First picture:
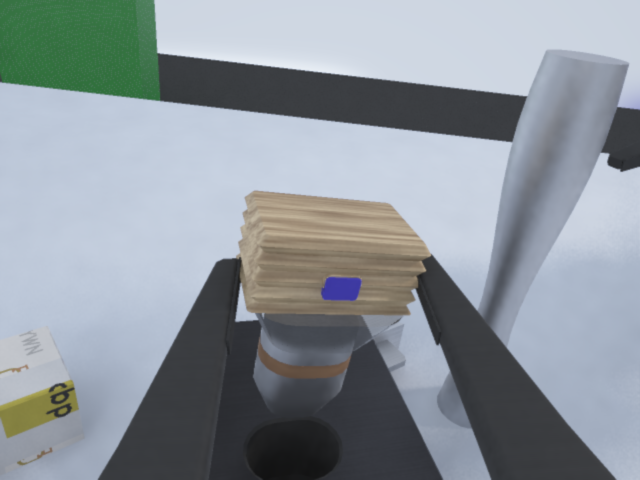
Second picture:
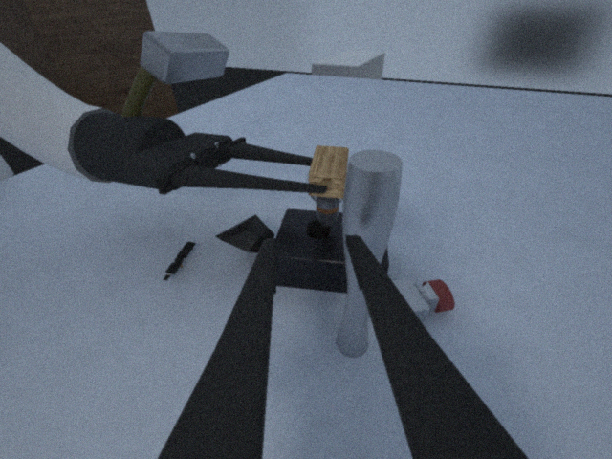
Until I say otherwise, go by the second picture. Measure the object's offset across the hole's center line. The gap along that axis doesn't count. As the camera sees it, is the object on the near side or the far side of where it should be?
the near side
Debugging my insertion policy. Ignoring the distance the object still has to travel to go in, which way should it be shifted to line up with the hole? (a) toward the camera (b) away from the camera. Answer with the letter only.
b
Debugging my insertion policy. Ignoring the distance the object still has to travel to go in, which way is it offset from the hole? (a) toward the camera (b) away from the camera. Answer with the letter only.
a
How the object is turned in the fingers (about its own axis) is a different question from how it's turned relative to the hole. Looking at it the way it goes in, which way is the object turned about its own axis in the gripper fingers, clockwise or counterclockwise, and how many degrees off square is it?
11° counterclockwise
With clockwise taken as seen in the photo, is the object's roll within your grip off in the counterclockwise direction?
Yes
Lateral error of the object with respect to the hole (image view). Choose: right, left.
Right
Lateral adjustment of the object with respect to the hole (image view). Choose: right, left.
Left
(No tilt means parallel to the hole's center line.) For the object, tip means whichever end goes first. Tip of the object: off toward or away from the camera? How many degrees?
Away, 6°
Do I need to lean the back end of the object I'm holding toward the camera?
No.
